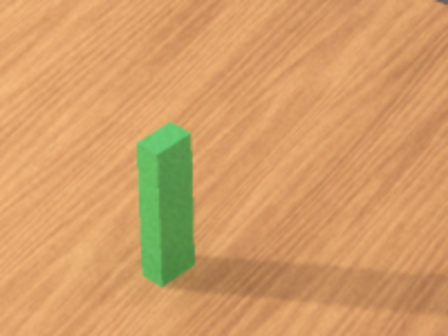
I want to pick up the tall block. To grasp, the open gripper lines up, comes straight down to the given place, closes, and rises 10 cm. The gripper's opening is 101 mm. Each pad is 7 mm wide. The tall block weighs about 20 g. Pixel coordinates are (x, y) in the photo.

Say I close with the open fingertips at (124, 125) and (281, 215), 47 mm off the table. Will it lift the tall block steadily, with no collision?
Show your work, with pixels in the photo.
Way in: clear.
Between the pads: nothing. They close 8 mm to the side of it.
Answer: No
